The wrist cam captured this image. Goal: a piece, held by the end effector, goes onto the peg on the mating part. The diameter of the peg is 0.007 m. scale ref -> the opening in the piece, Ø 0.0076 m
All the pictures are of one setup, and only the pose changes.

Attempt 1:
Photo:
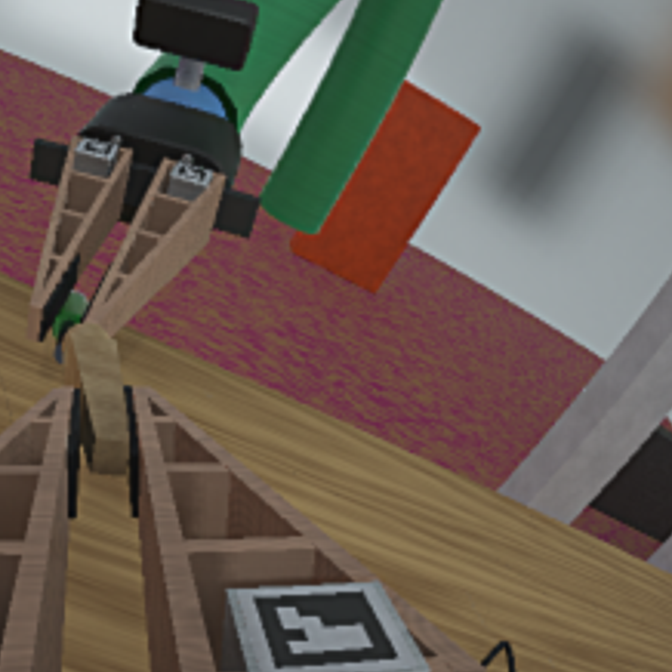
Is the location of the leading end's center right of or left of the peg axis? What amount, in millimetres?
right, 6 mm
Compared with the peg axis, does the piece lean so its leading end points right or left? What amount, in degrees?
left, 4°
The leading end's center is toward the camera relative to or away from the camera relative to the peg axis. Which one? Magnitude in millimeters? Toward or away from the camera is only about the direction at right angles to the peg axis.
toward, 3 mm
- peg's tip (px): [64, 353]
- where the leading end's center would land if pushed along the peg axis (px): [86, 345]

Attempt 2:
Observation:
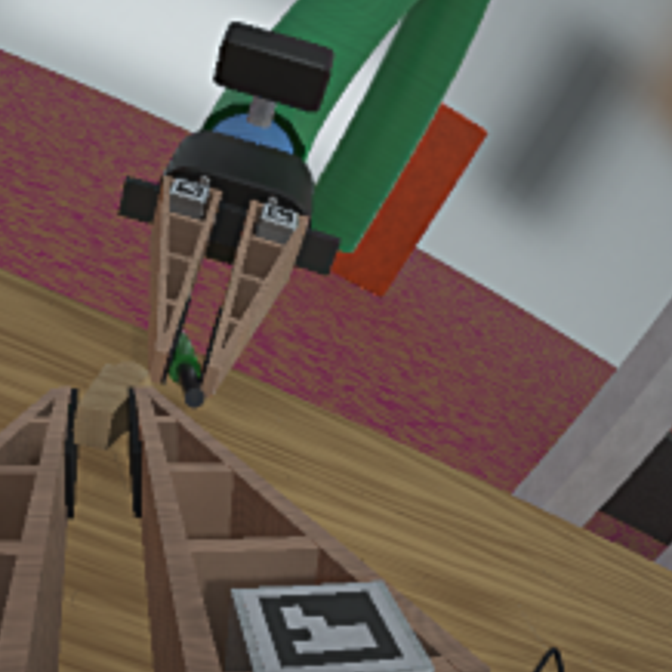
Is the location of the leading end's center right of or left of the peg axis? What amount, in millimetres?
left, 20 mm
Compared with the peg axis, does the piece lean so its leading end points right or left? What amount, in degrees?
right, 3°
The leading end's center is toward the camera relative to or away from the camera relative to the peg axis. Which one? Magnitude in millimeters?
toward, 14 mm
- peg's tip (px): [195, 398]
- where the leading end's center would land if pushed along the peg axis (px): [126, 373]
